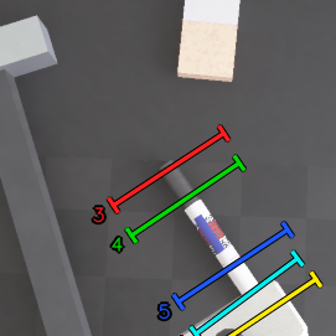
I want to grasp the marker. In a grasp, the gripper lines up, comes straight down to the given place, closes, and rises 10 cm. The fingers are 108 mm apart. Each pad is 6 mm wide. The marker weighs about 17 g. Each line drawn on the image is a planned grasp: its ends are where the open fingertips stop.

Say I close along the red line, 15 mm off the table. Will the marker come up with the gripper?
No
